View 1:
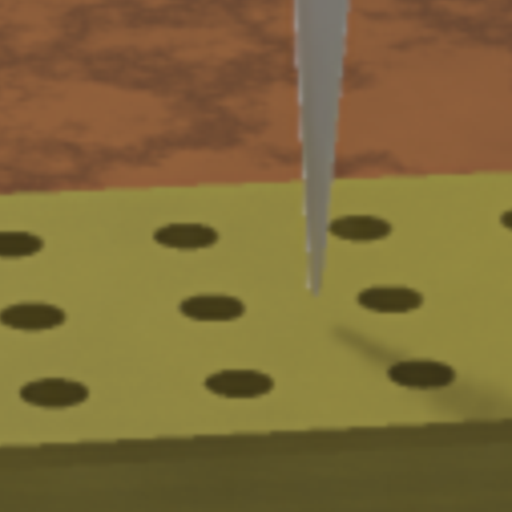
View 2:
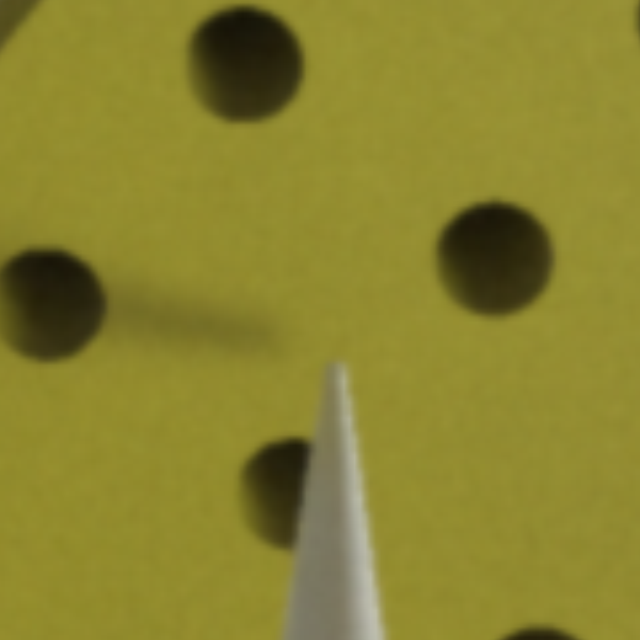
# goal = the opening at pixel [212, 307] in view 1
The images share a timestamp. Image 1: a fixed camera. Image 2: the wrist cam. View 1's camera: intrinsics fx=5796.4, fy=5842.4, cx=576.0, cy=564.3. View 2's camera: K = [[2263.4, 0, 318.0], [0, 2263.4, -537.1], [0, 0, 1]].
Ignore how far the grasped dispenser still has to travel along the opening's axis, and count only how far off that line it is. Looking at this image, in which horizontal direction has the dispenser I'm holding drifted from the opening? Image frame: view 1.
To the right.
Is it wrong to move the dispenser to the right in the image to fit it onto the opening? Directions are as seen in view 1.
Yes
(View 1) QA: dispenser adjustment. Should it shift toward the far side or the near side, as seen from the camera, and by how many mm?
Far side, 2.3 mm
